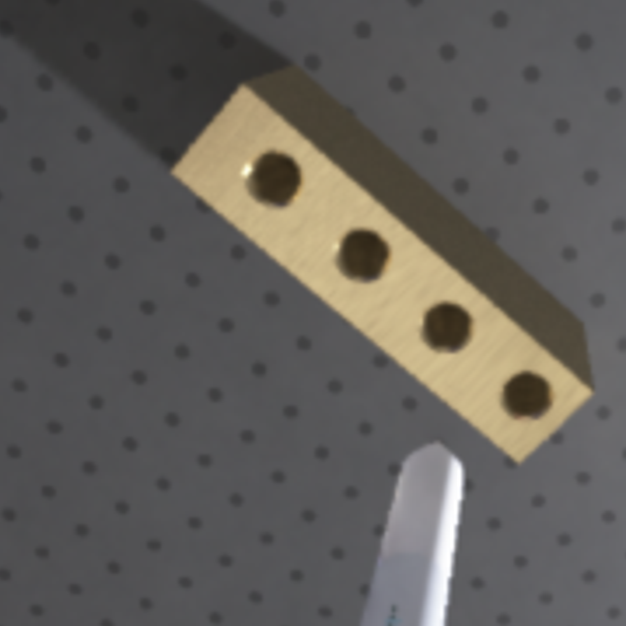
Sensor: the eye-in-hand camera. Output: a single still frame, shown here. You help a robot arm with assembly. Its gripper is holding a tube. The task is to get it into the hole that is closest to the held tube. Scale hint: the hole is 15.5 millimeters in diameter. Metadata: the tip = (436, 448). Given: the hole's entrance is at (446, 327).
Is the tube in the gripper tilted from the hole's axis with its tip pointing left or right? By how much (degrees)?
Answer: 0 degrees
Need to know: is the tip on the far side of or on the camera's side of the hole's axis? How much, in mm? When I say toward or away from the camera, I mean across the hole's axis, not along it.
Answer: camera's side, 4.8 mm
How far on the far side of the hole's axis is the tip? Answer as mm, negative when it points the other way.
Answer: -4.8
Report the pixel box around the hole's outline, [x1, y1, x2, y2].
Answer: [421, 304, 470, 350]
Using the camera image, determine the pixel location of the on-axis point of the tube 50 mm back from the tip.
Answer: (409, 586)
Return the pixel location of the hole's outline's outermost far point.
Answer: (441, 349)
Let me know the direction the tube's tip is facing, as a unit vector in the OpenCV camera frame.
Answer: [0.00, -0.32, 0.95]
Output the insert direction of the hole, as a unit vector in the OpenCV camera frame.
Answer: [0.00, -0.32, 0.95]
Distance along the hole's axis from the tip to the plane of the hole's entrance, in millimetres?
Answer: Unclear from this far: roughly 66 to 96 mm. A closer look would help.
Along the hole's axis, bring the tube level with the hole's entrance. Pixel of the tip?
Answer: (463, 316)
